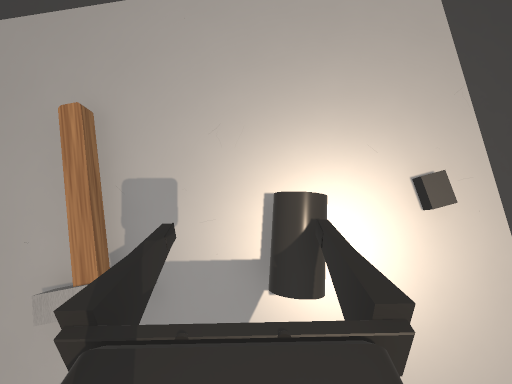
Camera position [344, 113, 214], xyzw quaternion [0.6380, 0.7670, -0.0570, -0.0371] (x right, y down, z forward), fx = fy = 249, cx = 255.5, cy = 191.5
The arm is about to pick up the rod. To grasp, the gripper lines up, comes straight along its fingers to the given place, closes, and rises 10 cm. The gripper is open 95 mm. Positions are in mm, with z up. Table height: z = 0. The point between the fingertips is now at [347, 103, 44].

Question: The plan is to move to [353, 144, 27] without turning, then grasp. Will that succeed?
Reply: Yes

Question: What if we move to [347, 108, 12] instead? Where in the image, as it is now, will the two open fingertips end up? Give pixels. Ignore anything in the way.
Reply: [194, 230] and [312, 227]

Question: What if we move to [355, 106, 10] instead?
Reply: [189, 240] and [307, 237]
